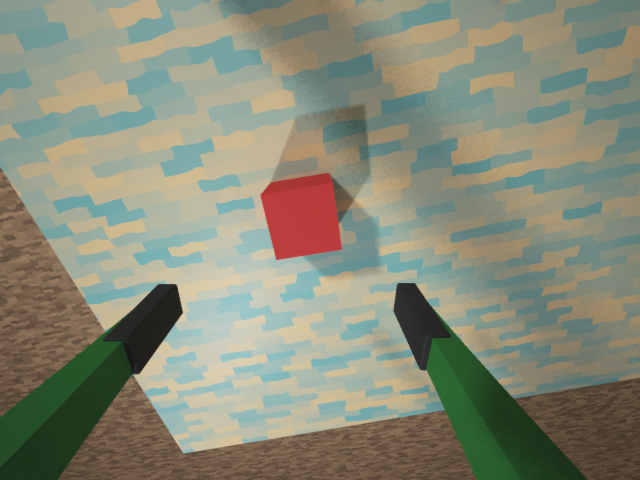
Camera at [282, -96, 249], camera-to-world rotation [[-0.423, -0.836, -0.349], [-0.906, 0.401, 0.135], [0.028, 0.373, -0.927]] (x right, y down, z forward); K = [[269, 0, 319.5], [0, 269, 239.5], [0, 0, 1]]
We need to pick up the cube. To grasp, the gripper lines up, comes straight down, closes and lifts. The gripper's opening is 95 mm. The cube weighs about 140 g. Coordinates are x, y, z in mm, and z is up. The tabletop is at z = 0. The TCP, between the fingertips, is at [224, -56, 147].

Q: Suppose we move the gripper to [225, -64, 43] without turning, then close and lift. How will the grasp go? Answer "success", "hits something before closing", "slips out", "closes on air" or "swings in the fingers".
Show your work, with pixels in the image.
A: Open fingertips: [247, 218] and [366, 218]
Their height above the table: 43 mm
Way in: clear.
The fingers overlap it by 10 mm from their tips.
Width at the pads: 55 mm
Once gripped, the pads press on it about 10° from head-on.
Weight: about 140 g
Center of mass: [303, 213], 1 mm horizontally from the middle of where it's gripped
The pads can hold that.
Answer: success

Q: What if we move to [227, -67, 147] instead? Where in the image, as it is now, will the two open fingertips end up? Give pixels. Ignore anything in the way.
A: [197, 284] and [415, 283]

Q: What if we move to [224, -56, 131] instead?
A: [195, 279] and [385, 278]

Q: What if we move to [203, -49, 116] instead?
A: [216, 301] and [379, 300]

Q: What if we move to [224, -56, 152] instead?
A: [176, 304] and [397, 303]

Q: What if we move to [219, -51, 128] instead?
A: [194, 289] and [377, 288]

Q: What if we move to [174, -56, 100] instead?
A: [258, 315] and [398, 314]

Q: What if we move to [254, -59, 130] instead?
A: [163, 224] and [368, 225]

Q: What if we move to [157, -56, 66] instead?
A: [276, 304] and [393, 303]
